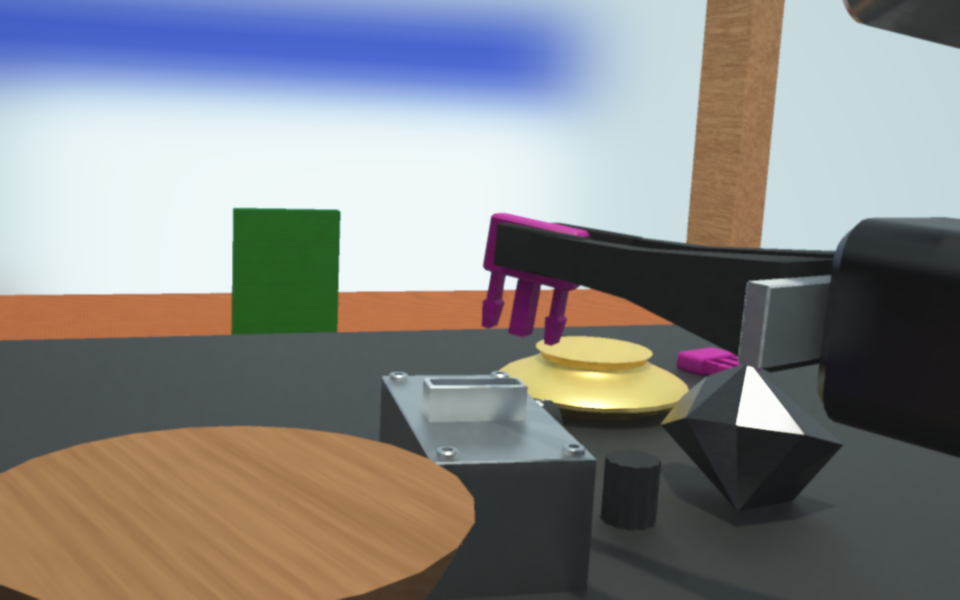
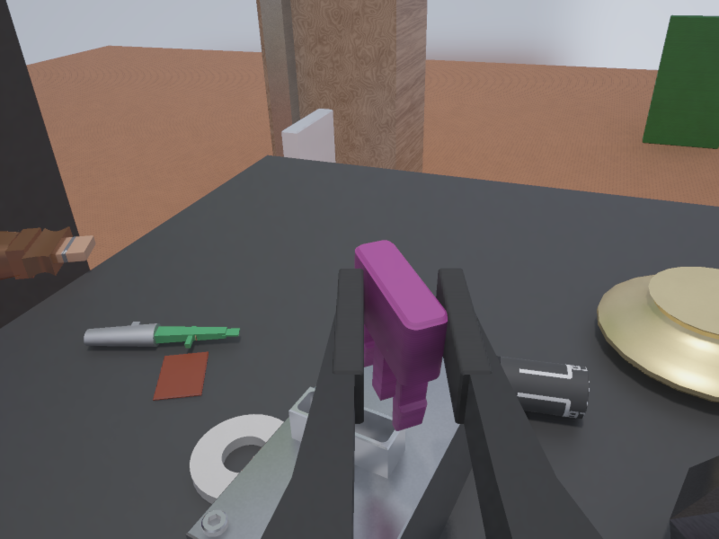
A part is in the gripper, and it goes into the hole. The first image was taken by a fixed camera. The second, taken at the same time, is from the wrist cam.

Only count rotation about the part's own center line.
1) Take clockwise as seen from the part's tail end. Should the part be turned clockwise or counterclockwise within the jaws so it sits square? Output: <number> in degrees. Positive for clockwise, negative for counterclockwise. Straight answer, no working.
22
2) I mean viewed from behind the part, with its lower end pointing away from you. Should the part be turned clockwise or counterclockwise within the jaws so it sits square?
Clockwise
